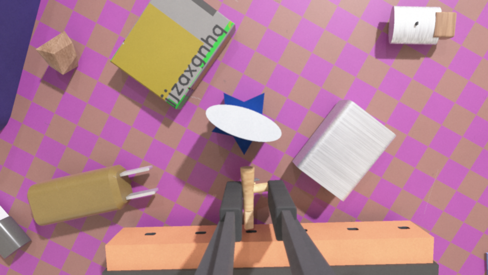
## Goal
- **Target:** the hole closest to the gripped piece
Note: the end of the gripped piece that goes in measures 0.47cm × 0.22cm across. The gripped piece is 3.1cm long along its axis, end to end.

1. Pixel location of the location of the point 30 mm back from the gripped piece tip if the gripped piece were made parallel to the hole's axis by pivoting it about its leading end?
(247, 170)

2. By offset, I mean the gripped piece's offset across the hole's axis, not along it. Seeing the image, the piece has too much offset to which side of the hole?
The left

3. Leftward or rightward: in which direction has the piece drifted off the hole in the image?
Leftward

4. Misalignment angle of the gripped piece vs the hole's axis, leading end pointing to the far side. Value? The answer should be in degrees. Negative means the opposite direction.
0

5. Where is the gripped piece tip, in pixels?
(249, 228)

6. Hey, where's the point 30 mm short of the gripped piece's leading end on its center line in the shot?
(247, 170)

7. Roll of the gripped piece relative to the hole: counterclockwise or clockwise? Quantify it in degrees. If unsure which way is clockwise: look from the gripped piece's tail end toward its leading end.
Hard to tell from this view: somewhere between 4° counterclockwise and 55° counterclockwise. I'd look again from closer, or from another side.

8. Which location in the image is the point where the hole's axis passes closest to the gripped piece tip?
(251, 227)

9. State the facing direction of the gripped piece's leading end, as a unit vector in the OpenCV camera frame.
[0.03, 0.99, 0.11]

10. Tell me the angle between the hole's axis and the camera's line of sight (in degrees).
66°

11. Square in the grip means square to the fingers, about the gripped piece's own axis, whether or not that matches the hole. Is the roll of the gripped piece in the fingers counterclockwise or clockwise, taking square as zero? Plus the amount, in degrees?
Hard to tell from this view: somewhere between 5° clockwise and 46° counterclockwise. A closer look or another angle would help.

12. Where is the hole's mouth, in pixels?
(251, 231)

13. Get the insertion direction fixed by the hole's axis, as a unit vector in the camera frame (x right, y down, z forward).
[0.03, 0.99, 0.11]

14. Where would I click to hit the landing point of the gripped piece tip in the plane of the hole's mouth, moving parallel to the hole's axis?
(249, 232)

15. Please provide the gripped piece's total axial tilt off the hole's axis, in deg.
0°
